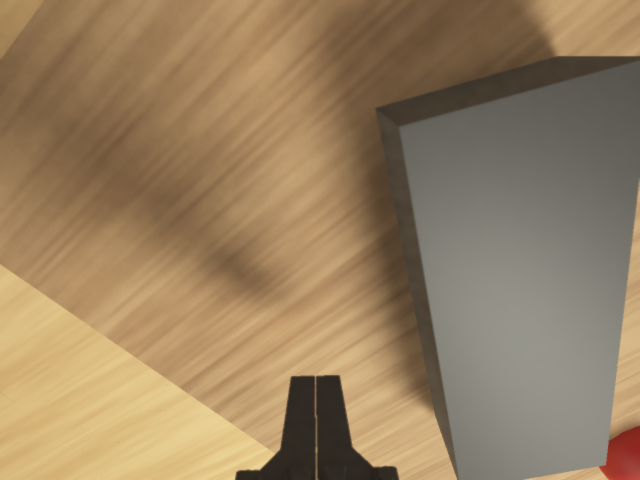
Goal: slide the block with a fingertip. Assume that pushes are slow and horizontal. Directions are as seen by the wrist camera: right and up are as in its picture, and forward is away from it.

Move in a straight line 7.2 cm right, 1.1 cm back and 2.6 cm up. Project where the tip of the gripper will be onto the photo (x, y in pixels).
(512, 326)

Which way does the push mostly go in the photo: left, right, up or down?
right

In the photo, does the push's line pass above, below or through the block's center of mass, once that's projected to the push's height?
Through it

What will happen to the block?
It slides along with almost no turn.

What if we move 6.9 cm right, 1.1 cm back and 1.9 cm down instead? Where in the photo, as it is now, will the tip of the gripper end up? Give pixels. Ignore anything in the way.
(502, 451)

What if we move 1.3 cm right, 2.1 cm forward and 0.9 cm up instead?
(344, 347)

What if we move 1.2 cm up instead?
(315, 355)
